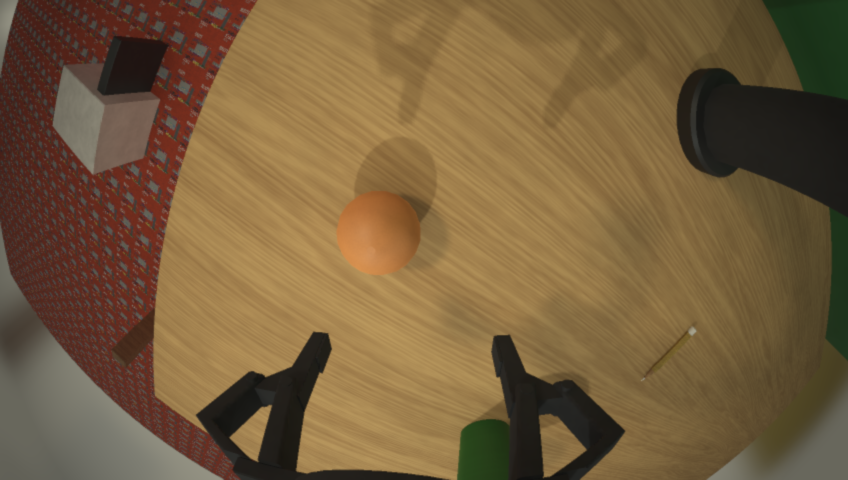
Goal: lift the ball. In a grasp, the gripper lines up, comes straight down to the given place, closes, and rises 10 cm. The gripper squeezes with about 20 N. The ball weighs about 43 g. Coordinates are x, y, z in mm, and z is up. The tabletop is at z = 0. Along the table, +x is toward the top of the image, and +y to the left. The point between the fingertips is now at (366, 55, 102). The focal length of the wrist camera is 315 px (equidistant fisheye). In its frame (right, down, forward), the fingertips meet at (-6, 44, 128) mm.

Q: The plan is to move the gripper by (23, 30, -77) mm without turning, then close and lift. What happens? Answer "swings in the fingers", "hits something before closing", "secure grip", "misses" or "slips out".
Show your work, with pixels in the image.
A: Open fingertips: (316, 228) and (426, 228)
Their height above the table: 25 mm
Way in: clear.
The fingers overlap it by 26 mm from their tips.
Width at the pads: 50 mm
Once gripped, the pads press on it head-on.
Weight: about 43 g
Center of mass: (378, 232), 3 mm horizontally from the middle of where it's gripped
The pads can hold that.
Answer: secure grip

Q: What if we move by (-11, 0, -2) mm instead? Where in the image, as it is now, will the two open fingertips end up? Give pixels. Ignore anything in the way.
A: (335, 355) and (488, 358)

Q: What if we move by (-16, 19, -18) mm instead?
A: (310, 338) and (445, 343)

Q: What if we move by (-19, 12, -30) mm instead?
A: (329, 329) and (457, 332)

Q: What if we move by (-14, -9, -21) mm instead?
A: (362, 336) and (500, 336)

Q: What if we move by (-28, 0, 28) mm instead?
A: (326, 427) and (491, 433)

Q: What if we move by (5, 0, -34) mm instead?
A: (346, 290) and (483, 291)

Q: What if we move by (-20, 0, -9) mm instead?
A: (341, 359) and (484, 362)

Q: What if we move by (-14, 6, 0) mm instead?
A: (322, 361) and (474, 366)
